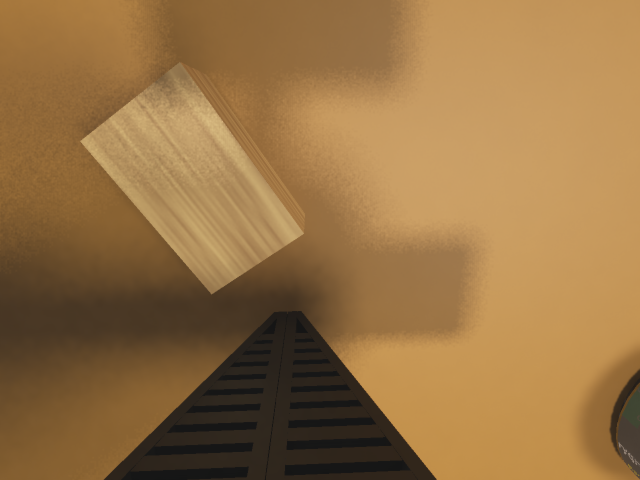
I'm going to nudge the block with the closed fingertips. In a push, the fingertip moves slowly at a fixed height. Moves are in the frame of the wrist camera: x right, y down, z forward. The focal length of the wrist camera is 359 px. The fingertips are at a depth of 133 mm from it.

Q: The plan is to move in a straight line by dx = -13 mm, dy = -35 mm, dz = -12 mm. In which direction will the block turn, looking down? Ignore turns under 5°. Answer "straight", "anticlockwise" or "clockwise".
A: straight
